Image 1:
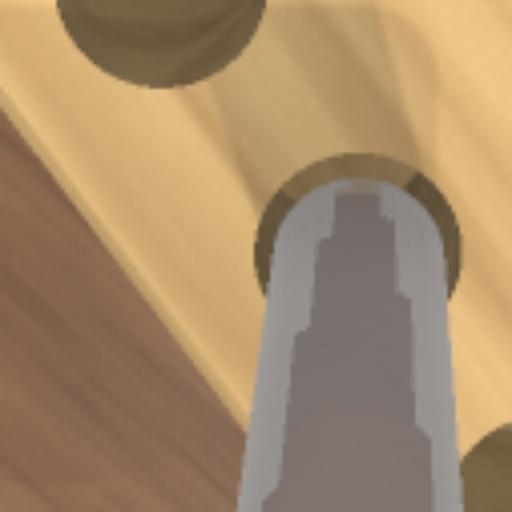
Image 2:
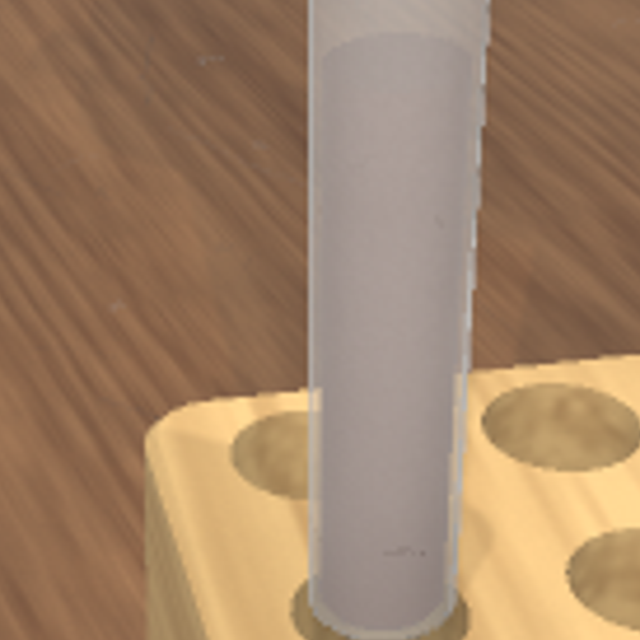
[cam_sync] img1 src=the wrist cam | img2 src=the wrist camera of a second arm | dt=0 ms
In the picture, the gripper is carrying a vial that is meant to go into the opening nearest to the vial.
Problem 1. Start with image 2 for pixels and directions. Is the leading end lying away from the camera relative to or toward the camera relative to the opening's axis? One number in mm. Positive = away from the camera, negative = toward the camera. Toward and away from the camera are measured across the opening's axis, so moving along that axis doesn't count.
0

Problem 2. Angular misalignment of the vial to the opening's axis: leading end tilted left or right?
Right

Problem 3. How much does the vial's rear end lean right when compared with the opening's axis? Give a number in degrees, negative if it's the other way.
-2.5
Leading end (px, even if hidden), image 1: (358, 258)
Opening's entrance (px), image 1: (358, 253)
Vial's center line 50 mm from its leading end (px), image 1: (352, 432)
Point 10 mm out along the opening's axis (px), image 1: (362, 283)
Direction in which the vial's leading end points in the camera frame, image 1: [0.02, -0.22, 0.98]
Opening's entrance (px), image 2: (380, 613)
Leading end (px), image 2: (380, 603)
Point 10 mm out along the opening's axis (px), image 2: (386, 543)
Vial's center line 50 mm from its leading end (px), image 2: (392, 203)
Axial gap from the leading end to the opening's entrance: 1 mm
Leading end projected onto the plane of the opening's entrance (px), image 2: (380, 613)
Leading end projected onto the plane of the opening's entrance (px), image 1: (358, 253)
